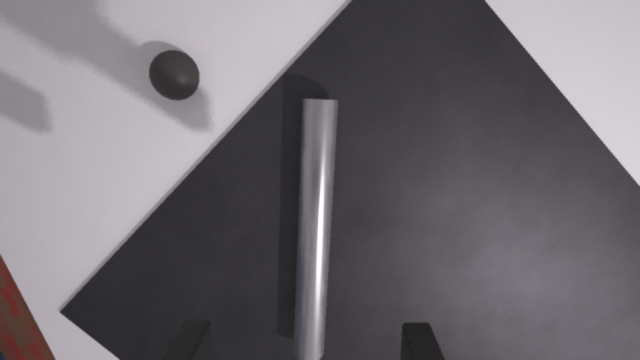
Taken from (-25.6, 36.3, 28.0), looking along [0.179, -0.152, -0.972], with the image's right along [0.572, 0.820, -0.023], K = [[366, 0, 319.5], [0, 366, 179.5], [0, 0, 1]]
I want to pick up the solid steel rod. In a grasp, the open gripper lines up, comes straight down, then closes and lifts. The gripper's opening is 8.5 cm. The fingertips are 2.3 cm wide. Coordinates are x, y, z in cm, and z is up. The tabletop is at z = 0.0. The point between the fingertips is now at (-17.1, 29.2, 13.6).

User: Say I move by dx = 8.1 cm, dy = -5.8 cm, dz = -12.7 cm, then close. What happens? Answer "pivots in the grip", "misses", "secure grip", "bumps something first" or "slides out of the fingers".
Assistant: pivots in the grip
